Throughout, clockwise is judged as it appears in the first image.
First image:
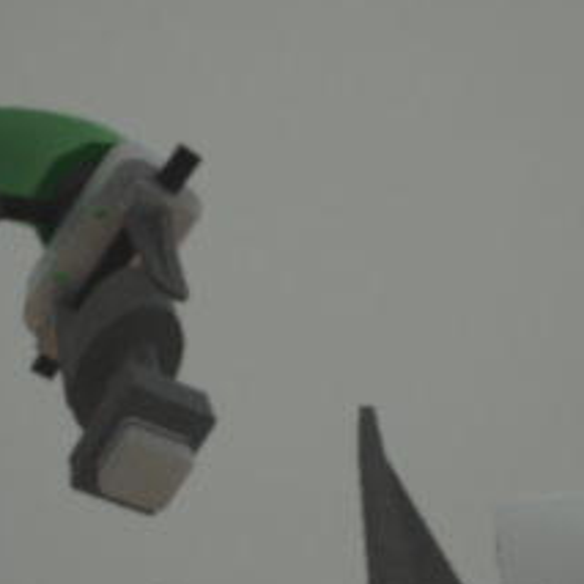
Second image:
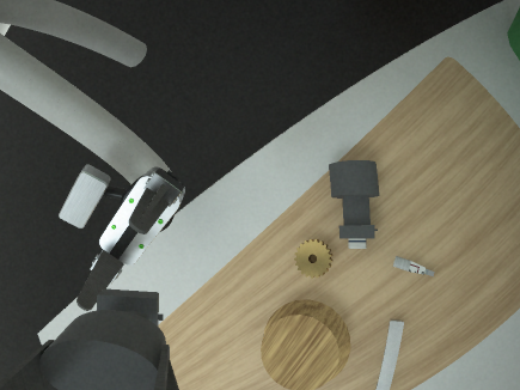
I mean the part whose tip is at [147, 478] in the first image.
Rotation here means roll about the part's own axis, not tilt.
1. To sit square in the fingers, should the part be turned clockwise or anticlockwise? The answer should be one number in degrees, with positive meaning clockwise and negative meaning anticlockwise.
3
